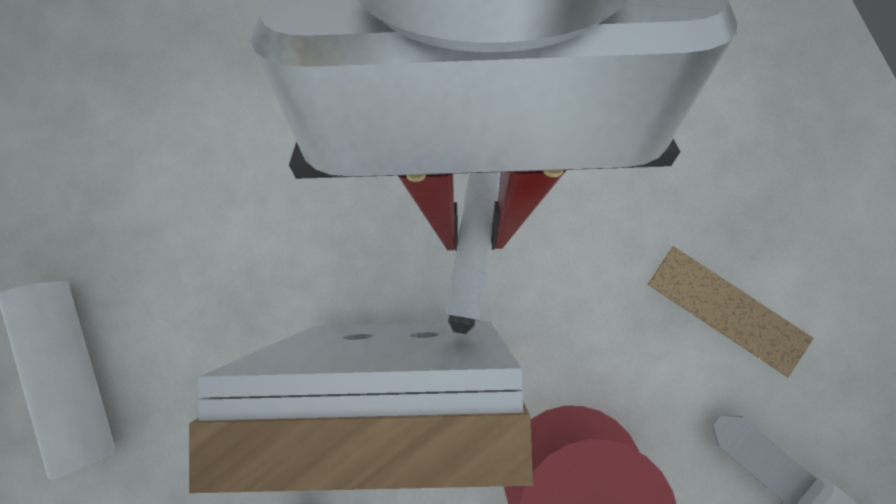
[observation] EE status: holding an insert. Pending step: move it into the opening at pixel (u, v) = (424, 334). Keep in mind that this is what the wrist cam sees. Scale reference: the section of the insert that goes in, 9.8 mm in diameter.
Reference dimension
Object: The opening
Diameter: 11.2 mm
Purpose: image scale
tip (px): (459, 333)
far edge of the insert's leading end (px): (459, 333)
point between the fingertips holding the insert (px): (474, 243)
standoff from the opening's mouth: 1.6 mm
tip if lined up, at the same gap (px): (424, 330)
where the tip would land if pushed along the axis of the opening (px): (459, 337)
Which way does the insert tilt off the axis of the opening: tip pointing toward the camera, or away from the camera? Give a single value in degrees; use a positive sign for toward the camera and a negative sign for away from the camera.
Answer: +10
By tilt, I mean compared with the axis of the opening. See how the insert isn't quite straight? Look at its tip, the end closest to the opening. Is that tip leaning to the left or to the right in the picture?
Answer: Left
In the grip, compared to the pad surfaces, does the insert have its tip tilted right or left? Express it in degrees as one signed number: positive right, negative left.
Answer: -11
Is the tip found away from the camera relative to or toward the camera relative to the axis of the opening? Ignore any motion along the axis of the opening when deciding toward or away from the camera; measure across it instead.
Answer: toward
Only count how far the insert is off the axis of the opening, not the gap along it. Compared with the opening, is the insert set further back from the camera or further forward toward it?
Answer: Further forward
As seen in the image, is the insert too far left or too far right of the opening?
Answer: Too far right
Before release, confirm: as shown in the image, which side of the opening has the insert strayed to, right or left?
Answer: Right
